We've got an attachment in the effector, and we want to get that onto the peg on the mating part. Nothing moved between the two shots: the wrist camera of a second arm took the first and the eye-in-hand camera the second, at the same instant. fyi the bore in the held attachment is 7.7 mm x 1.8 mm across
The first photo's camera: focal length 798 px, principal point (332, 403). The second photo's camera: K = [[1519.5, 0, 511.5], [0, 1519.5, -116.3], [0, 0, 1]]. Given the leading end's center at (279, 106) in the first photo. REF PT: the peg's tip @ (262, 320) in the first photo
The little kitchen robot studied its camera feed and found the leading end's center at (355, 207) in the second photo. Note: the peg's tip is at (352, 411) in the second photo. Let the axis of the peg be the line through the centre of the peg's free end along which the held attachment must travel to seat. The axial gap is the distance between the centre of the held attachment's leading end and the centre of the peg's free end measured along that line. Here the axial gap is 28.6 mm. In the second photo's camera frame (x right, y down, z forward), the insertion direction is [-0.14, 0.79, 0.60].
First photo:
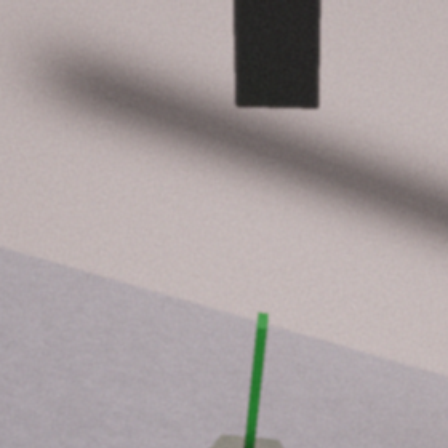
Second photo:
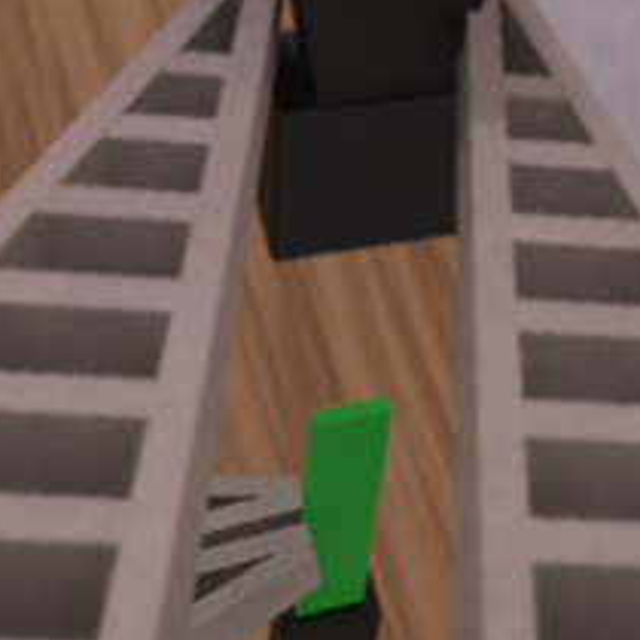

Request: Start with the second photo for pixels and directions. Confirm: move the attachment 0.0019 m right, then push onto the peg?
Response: No. Tilt the attachment's tail end 6° closer to the camera, pivoting on its leading end. Then make that move, and slide it straight on.
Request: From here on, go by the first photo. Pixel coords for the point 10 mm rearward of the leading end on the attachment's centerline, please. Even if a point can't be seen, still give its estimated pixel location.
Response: (279, 17)
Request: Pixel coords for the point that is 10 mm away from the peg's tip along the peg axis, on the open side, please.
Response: (270, 250)
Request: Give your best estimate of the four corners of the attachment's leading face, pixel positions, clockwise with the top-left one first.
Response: (234, 107), (244, 102), (318, 104), (319, 109)
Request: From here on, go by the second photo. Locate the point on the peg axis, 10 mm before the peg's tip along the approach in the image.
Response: (360, 347)
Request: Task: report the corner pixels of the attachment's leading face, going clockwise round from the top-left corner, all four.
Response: (249, 179), (431, 155), (463, 236), (271, 265)
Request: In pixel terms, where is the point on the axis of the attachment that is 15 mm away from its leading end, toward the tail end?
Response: (367, 64)
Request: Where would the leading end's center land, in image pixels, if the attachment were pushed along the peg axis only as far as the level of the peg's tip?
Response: (332, 407)
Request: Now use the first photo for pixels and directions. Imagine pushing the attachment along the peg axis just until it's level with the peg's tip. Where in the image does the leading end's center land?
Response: (256, 323)
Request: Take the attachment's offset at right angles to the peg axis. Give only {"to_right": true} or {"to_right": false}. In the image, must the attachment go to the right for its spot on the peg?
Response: {"to_right": true}
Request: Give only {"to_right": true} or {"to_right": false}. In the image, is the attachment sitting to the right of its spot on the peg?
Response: {"to_right": false}
